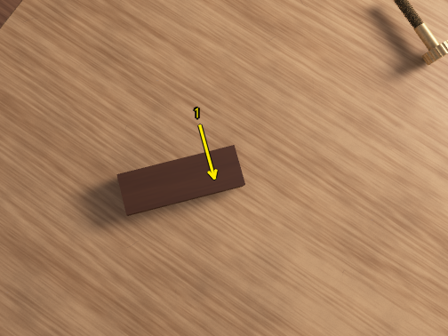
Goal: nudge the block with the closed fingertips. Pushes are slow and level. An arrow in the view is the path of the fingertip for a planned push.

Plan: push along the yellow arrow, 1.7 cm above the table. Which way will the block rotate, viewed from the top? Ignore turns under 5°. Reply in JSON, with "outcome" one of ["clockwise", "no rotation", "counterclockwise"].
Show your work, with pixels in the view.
The push goes from (200, 125) to (214, 178).
In the view, it goes mostly down.
The center of mass is at (180, 180).
The push's line passes right of the center of mass.
Pushing down, right of the center of mass, turns it clockwise.
Answer: {"outcome": "clockwise"}
